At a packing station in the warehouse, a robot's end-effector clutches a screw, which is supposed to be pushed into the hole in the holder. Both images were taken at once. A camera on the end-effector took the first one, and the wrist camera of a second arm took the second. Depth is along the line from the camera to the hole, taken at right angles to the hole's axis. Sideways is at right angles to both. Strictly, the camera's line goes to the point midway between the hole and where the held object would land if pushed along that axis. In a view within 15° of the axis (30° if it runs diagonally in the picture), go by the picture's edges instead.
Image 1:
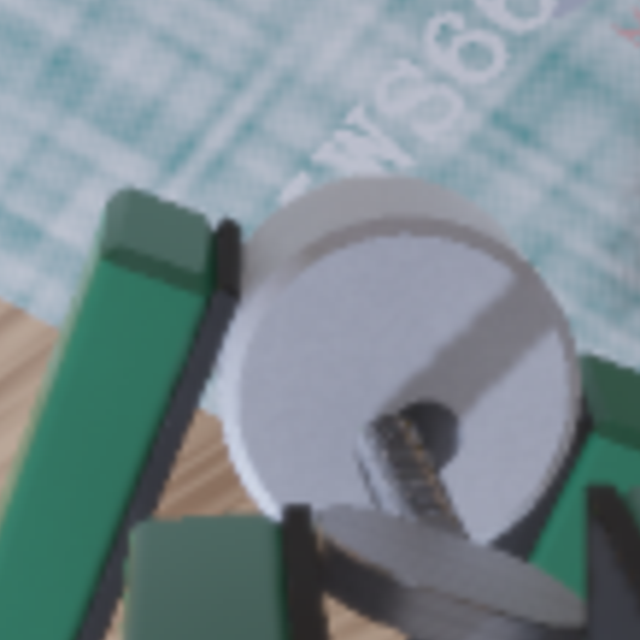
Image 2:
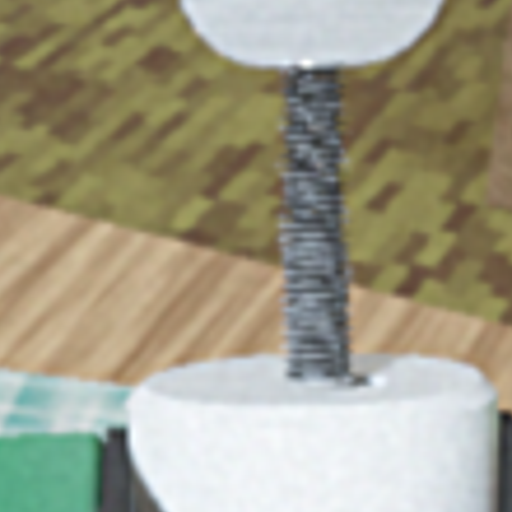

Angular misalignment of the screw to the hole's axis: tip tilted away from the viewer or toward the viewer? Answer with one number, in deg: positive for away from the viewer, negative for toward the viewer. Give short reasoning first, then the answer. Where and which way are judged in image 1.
Tip at (388, 447)
30 mm back along its center line: (441, 574)
If it were straight, that would be at (436, 577)
The difference has a component of 0.6 px toward the viewer
At about 13.14 px/mm, that's 0.6 / 13.14 = 0.0 mm
Its rear end leans asin(0.0 / 30) = 0° that way
Answer: 0
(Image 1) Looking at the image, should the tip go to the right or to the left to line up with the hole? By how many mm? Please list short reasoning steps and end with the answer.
Tip at (388, 447), hole at (425, 437)
Gap along the axis ≈ 0.4 mm
Pushed straight in, it lands at (387, 445)
Its miss has a component of 37.9 px to the left
Scale that way ≈ 11.88 px/mm
Offset = 37.9 / 11.88 = 3.2 mm
Answer: 3.2 mm right
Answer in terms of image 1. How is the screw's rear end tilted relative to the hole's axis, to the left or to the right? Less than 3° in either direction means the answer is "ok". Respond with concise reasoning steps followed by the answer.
Tip at (388, 447)
30 mm back along its center line: (441, 574)
If it were straight, that would be at (436, 577)
The difference has a component of 5.2 px to the right
At about 14.11 px/mm, that's 5.2 / 14.11 = 0.4 mm
Its rear end leans asin(0.4 / 30) = 1° that way, so its tip points to the left
Answer: ok
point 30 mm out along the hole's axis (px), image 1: (480, 565)
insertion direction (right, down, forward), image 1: [-0.09, -0.31, 0.95]
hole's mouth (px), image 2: (349, 381)
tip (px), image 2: (318, 381)
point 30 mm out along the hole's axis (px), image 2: (340, 7)
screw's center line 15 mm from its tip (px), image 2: (314, 195)
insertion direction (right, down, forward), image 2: [0.04, 0.99, 0.17]
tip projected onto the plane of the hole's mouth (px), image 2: (318, 386)
